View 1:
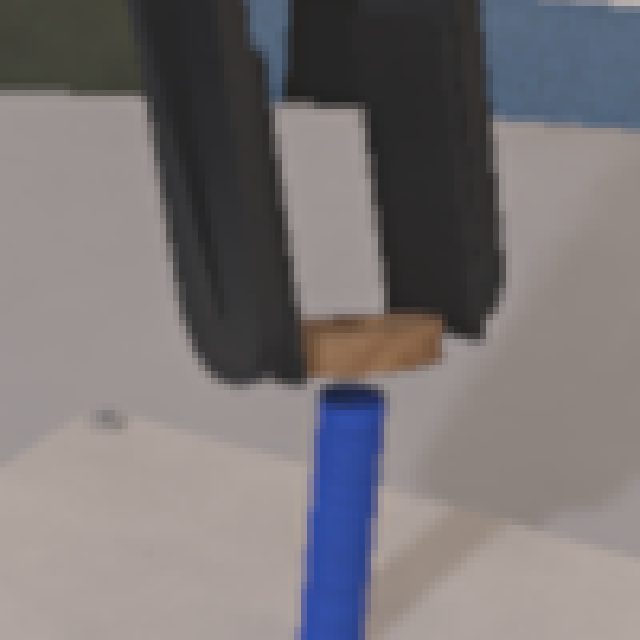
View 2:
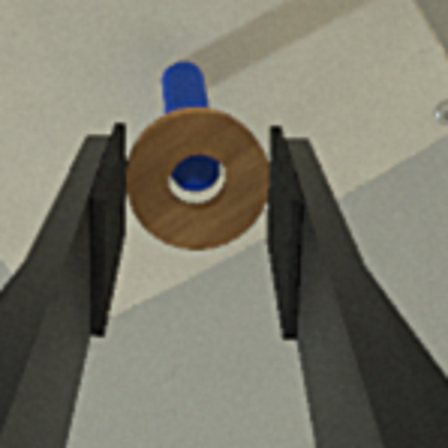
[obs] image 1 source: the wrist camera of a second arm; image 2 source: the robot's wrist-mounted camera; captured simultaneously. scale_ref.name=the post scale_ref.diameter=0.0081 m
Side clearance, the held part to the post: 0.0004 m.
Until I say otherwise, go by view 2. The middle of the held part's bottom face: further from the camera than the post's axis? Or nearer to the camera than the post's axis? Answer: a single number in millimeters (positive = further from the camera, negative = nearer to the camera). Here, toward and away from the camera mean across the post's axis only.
-1.3
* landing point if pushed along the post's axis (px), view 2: (194, 164)
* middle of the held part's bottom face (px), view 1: (347, 364)
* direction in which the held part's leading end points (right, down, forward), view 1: [0.07, 0.96, 0.26]
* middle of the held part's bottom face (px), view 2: (196, 175)
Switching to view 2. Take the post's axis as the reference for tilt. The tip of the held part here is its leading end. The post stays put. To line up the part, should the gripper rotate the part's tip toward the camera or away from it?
Rotate the tip 17° toward the camera.
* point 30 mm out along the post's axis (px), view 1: (374, 148)
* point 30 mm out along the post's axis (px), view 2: (212, 281)
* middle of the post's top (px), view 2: (195, 171)
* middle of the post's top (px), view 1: (353, 394)
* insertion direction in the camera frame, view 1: [-0.06, 0.86, 0.50]
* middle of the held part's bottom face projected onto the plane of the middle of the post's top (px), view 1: (345, 391)
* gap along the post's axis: 3.4 mm
